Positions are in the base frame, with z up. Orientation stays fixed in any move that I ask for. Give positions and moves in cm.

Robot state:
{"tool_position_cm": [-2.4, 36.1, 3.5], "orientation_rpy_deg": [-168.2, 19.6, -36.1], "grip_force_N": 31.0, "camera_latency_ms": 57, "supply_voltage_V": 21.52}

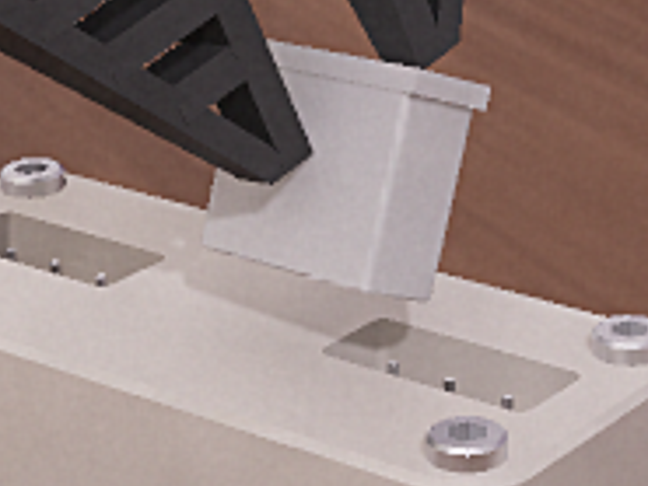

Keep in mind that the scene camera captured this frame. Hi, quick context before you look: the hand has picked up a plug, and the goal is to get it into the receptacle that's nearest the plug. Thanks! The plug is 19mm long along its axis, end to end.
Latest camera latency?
57 ms
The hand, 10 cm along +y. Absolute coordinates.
[-2.4, 46.1, 3.5]
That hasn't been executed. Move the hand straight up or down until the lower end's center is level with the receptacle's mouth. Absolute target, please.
[-2.4, 36.1, 2.9]
